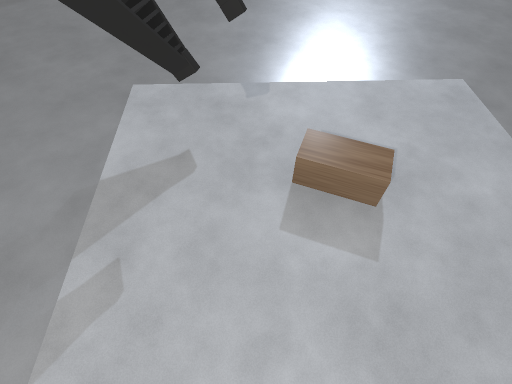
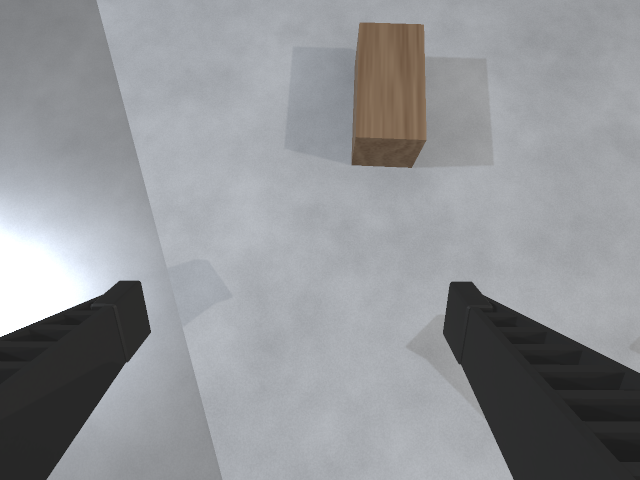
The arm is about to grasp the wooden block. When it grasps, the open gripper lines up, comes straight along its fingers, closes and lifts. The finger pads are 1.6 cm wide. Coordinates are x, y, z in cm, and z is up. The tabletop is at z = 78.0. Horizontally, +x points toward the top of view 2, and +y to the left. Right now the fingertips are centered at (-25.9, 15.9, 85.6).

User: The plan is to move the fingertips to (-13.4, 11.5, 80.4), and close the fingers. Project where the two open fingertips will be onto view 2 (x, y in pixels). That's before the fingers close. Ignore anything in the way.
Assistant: (304, 76) and (477, 75)

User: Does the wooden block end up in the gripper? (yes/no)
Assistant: yes

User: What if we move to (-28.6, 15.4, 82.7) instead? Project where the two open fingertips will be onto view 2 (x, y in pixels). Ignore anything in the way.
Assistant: (189, 386) and (439, 387)

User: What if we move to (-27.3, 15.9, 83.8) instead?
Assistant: (166, 349) and (432, 351)
